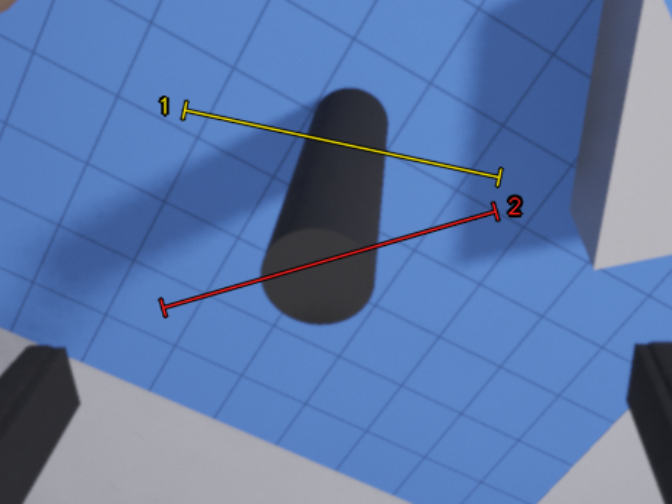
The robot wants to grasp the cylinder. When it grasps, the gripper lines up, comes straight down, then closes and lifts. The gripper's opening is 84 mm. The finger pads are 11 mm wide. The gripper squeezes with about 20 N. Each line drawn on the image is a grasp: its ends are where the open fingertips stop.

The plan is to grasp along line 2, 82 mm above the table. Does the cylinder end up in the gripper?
Yes.
